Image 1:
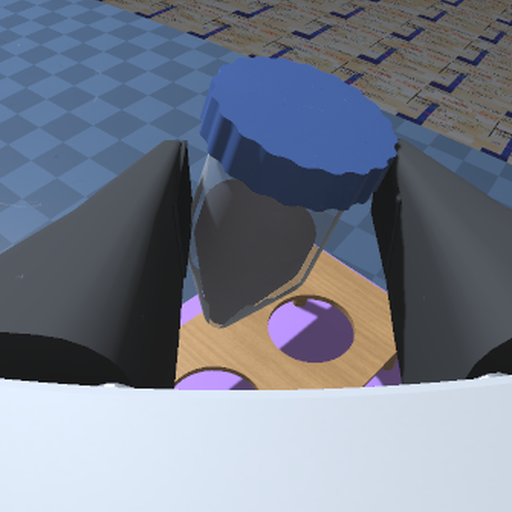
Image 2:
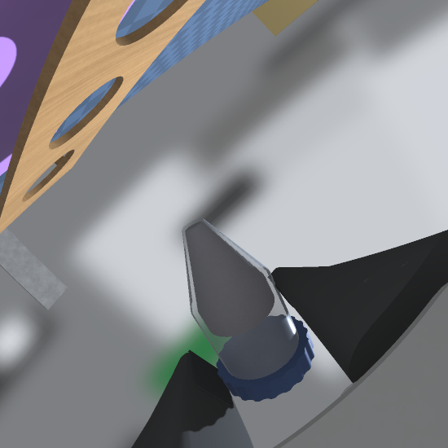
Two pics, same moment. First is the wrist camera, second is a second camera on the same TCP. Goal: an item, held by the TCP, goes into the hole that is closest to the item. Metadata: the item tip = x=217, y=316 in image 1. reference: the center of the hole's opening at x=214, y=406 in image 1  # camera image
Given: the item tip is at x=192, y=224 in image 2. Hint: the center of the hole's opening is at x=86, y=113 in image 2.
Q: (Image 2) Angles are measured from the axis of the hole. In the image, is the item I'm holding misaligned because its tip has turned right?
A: Yes
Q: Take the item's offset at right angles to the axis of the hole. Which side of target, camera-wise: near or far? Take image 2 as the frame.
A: Near.
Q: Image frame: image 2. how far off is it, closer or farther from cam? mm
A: closer, 0.8 mm
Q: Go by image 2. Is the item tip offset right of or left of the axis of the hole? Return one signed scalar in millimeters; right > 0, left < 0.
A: -0.4
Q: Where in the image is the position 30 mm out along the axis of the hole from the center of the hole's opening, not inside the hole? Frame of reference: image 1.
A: x=215, y=339
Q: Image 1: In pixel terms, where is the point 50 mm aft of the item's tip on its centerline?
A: x=297, y=132
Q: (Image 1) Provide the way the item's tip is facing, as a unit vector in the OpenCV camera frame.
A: [-0.31, 0.77, 0.56]
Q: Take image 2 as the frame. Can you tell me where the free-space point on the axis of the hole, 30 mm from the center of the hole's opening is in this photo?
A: x=168, y=196
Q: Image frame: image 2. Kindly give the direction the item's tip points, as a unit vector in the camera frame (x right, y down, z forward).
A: [-0.50, -0.85, -0.14]
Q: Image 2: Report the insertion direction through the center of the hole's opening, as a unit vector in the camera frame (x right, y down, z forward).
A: [-0.69, -0.71, -0.13]
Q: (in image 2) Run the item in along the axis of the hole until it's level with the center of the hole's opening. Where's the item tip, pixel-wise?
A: x=84, y=114
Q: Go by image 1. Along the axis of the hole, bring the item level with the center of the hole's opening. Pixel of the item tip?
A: x=216, y=408
